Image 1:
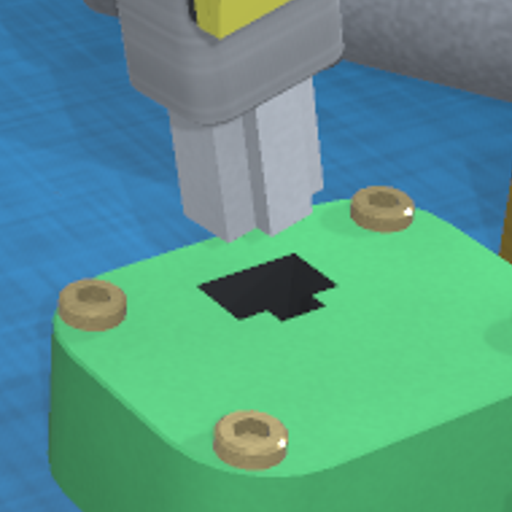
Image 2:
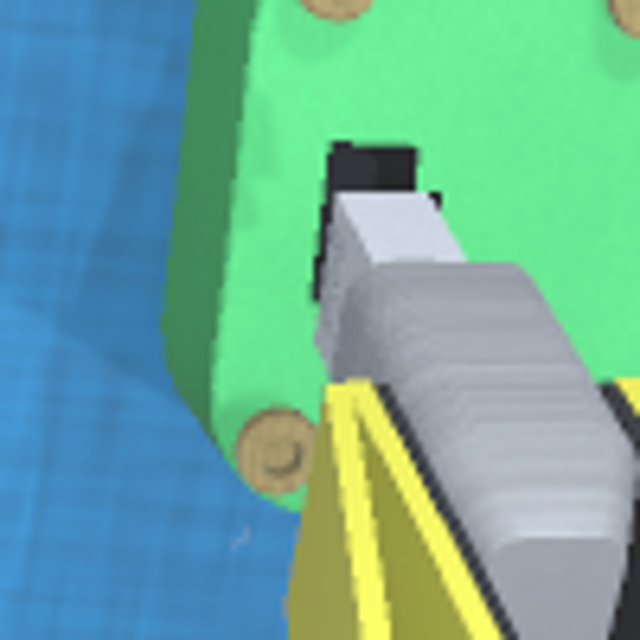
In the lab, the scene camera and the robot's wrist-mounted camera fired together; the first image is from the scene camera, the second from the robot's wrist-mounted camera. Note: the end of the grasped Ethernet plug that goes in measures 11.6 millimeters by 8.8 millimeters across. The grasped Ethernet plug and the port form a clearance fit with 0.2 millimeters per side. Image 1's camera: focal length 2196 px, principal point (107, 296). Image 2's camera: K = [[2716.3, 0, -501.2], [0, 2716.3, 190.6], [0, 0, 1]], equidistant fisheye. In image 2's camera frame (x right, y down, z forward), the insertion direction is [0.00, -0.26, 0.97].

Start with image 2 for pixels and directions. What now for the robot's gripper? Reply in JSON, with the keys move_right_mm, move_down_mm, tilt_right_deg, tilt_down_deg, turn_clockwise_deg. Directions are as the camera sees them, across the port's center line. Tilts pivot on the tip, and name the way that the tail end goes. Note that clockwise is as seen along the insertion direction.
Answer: {"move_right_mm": 2.2, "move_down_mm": -0.7, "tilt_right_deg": 2, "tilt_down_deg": -12, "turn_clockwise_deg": 3}
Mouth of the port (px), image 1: (267, 285)
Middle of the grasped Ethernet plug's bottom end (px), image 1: (254, 203)
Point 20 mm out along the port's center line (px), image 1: (285, 99)
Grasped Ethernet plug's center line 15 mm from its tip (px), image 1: (236, 69)
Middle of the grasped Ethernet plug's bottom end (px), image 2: (369, 265)
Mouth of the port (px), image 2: (364, 224)
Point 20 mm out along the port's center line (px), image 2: (456, 307)
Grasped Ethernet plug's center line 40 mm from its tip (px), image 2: (533, 599)
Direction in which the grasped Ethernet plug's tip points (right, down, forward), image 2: [0.04, -0.45, 0.89]
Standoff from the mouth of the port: 8.2 mm
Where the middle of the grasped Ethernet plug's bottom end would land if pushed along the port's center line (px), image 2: (335, 233)
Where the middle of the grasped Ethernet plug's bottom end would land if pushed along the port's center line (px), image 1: (247, 277)
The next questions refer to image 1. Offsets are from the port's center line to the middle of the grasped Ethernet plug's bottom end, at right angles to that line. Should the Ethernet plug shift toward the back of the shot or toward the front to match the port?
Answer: Toward the front
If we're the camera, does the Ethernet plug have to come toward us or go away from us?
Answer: toward us
